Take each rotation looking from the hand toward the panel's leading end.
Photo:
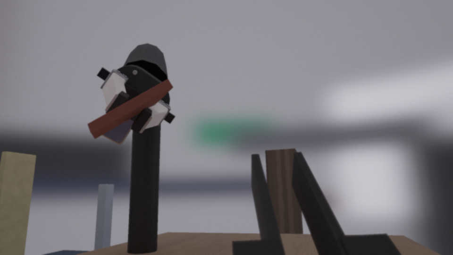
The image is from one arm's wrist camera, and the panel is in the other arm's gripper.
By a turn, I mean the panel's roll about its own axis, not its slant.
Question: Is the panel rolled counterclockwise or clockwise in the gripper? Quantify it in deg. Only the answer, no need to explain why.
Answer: 25 degrees counterclockwise
